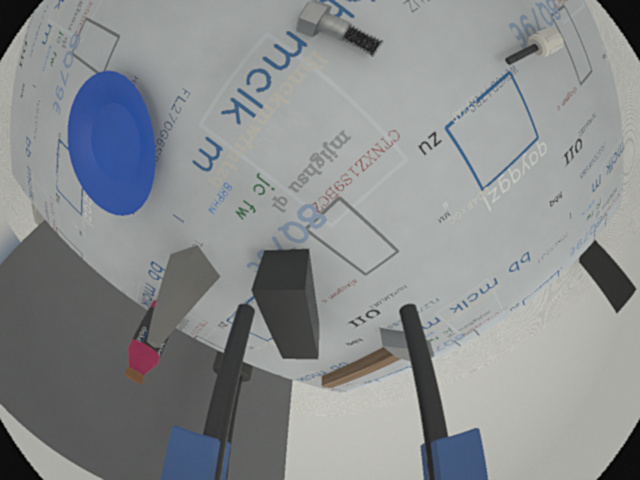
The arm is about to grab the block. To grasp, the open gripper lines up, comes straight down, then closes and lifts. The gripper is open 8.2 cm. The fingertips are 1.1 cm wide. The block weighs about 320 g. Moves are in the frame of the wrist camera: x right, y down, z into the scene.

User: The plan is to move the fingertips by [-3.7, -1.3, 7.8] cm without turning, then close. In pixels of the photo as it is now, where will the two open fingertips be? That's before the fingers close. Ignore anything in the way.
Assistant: [239, 268] and [328, 269]

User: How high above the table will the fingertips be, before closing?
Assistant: 3.3 cm

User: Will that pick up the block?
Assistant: No

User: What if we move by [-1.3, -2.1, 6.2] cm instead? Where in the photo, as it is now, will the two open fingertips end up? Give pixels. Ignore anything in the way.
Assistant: [259, 262] and [358, 262]

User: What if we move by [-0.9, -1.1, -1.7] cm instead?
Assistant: [228, 297] and [394, 299]

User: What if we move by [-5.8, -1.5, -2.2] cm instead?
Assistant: [148, 283] and [290, 295]

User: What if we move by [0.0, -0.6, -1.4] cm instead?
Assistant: [247, 305] and [408, 305]

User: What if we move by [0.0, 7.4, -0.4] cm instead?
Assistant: [263, 410] and [387, 411]

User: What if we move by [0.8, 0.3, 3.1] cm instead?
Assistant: [278, 301] and [395, 300]

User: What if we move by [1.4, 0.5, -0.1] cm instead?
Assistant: [278, 319] and [419, 316]

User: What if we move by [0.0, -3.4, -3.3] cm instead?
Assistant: [230, 253] and [428, 252]
